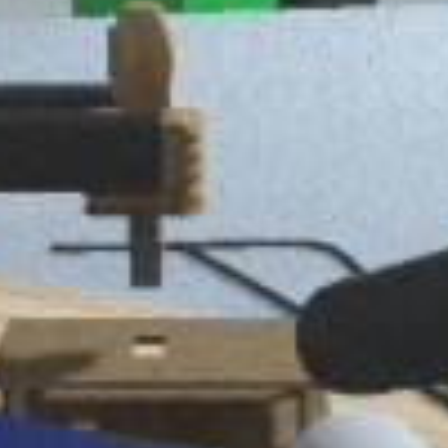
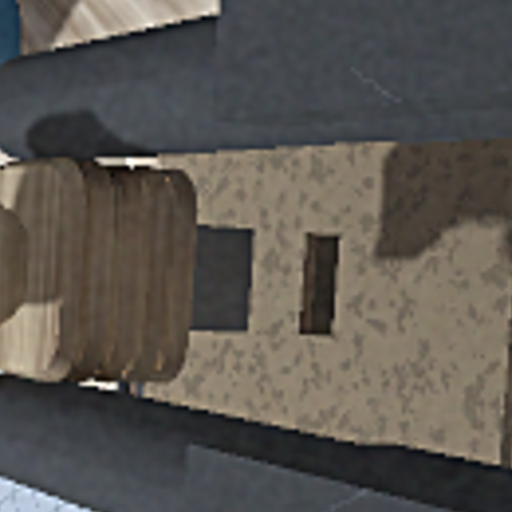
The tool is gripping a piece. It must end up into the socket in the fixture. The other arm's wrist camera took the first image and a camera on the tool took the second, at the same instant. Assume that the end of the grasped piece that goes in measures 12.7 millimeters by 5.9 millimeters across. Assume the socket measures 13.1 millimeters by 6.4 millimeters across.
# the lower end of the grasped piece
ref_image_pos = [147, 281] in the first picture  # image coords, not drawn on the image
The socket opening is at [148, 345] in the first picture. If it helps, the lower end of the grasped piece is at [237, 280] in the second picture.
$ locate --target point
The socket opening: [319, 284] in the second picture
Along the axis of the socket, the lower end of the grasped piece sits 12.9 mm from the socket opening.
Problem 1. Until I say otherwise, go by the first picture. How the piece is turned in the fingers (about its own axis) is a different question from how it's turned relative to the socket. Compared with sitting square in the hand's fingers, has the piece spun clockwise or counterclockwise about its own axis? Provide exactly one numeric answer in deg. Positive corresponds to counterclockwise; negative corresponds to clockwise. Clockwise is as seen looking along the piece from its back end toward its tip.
0
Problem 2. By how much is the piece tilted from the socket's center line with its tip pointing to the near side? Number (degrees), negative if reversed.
0
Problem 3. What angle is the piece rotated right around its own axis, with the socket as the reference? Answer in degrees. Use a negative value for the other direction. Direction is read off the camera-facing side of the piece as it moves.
0
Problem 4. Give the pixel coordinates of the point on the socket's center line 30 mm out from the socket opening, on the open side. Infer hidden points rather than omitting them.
[145, 191]
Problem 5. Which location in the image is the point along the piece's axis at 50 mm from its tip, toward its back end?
[140, 4]
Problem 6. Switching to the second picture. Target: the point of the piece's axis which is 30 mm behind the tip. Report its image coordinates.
[24, 268]
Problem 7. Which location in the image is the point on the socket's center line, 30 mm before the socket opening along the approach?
[119, 273]
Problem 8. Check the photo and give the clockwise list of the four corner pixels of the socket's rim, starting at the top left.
[306, 232], [340, 233], [332, 337], [298, 333]
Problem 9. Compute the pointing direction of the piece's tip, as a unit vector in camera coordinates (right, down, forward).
[0.91, 0.03, 0.42]
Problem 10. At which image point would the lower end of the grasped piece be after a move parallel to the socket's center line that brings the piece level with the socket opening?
[319, 284]
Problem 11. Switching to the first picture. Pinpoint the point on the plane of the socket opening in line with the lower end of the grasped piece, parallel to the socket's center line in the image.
[148, 345]
